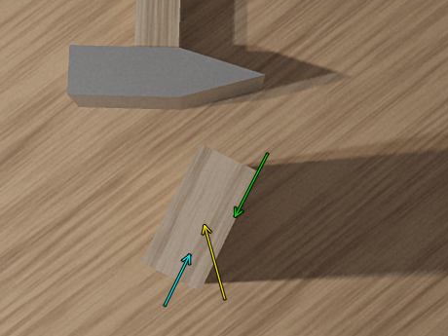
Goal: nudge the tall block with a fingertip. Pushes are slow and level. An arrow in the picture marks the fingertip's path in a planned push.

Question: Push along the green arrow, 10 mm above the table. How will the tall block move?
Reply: It slides, and turns clockwise by about 15° (seen from above).
